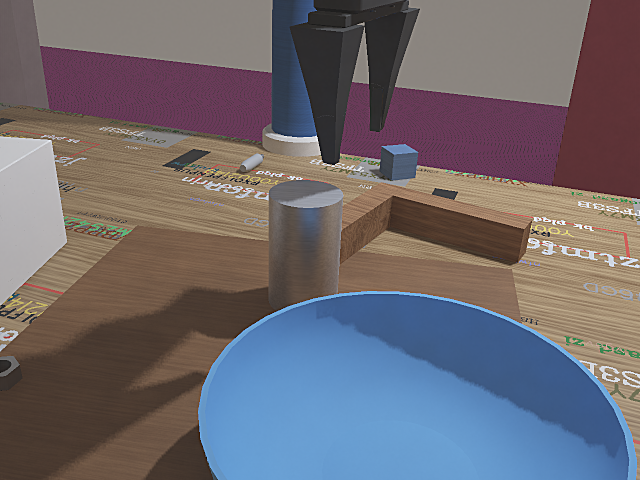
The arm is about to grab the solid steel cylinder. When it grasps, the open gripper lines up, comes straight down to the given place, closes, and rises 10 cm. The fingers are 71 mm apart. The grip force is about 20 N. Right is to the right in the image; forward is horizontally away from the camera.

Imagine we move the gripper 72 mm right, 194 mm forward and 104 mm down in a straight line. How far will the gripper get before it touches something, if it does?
About 200 mm
